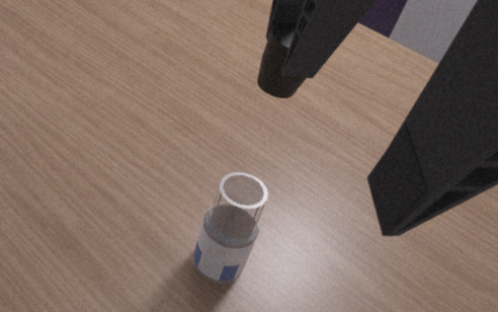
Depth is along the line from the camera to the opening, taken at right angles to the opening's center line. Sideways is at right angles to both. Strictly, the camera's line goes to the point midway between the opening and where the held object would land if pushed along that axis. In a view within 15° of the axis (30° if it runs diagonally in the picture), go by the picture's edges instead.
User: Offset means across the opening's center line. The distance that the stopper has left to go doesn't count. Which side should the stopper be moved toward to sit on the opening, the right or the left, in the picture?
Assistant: right
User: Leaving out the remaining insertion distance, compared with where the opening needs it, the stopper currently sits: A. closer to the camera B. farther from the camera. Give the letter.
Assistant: A
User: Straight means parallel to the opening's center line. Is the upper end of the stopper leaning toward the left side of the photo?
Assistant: No
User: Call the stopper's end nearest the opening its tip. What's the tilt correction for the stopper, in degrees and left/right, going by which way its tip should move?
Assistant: 5° right
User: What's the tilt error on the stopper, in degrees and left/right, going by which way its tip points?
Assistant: 5° left
